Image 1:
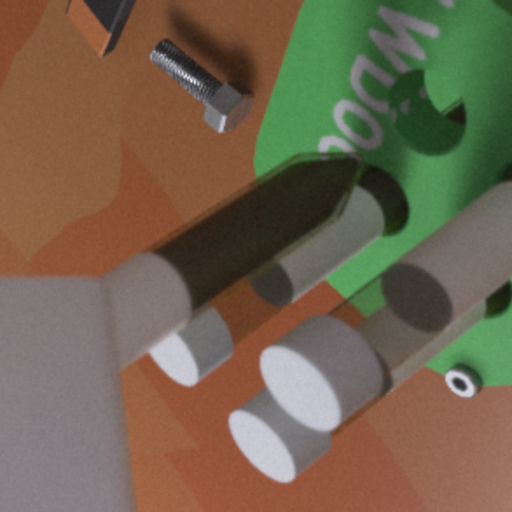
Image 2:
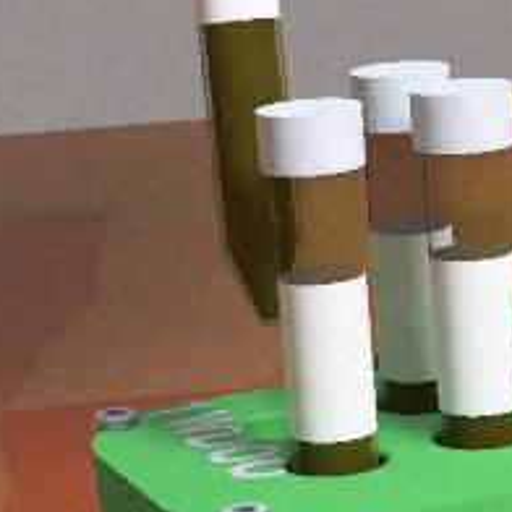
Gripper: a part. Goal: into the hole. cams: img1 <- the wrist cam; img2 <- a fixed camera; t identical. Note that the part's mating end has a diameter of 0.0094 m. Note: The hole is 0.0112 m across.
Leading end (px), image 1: [356, 161]
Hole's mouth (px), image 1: [423, 113]
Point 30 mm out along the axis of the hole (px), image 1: [245, 241]
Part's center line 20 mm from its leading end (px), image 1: [246, 233]
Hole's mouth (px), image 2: [280, 425]
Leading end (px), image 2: [271, 325]
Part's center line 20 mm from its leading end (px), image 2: [252, 150]
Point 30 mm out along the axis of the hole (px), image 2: [259, 167]
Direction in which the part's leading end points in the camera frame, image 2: [0.11, 0.99, 0.05]
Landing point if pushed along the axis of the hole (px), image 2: [280, 425]
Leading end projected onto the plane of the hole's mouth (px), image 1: [423, 112]
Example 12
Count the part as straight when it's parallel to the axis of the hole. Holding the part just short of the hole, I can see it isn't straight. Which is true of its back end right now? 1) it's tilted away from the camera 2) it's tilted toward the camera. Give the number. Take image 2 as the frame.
1
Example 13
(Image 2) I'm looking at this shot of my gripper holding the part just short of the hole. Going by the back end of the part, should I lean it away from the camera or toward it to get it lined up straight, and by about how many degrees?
Toward the camera, 10°
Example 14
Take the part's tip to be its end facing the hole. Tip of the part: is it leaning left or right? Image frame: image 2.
Right.
